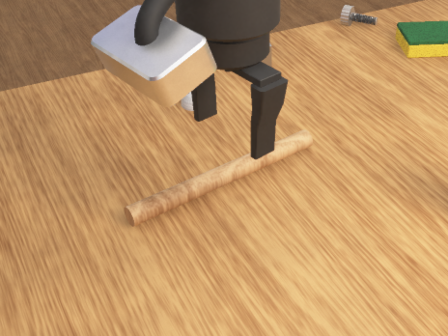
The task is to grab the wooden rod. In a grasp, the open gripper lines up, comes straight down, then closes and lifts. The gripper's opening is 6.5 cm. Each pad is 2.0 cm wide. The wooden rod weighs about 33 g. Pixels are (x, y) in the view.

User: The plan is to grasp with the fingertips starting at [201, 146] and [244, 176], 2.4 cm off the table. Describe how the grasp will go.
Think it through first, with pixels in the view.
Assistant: Way in: clear.
Between the pads: nothing. They close 0.5 cm short of it.
Answer: The fingers miss it, and close on air.
